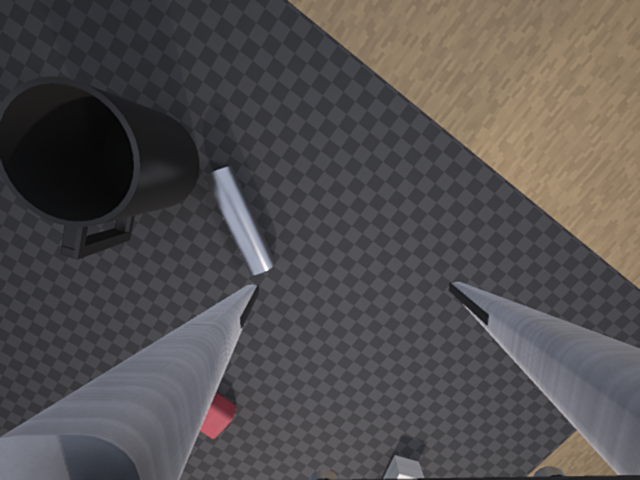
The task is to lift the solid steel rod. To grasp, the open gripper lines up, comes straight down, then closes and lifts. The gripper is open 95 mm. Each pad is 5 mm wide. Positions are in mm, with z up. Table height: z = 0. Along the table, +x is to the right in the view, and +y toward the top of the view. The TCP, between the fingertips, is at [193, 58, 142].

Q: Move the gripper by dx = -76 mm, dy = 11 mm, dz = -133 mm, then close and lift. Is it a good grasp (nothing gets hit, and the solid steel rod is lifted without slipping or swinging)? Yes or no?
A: Yes

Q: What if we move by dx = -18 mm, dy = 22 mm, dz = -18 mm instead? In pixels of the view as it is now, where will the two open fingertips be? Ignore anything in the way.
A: [230, 237] and [406, 235]

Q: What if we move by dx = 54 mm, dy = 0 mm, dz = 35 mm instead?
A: [382, 323] and [627, 320]
